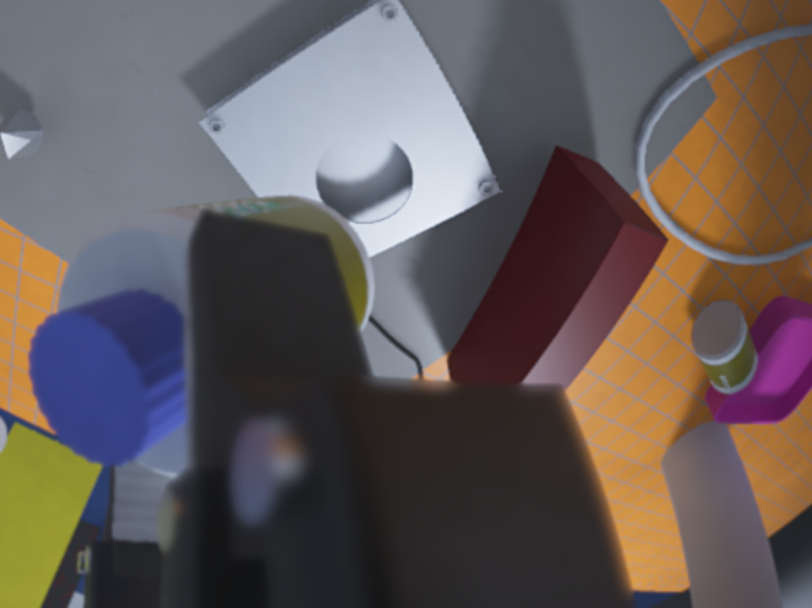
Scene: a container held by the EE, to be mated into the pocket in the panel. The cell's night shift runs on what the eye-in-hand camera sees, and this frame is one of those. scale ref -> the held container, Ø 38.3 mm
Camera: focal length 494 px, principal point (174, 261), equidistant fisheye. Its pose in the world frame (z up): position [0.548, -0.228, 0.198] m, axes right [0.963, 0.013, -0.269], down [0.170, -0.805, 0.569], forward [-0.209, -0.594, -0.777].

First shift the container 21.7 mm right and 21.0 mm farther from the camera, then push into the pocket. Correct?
No. Tilt the container's tail end 15° right and 25° farther from the camera, pivoting on its leading end. Then make that move, and guide it straight in.

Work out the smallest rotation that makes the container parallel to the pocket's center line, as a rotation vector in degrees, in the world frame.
[21, 20, 0]

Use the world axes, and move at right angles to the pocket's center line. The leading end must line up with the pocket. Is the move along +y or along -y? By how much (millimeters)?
15.9 mm -y

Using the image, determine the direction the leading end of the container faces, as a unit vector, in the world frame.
[0.34, -0.35, -0.87]
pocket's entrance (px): (364, 180)
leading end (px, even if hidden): (291, 281)
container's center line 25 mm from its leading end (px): (242, 308)
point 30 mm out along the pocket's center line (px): (369, 217)
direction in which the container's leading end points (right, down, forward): [0.56, -0.16, 0.81]
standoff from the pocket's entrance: 94.7 mm
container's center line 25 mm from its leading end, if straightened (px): (279, 363)
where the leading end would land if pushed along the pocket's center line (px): (307, 132)
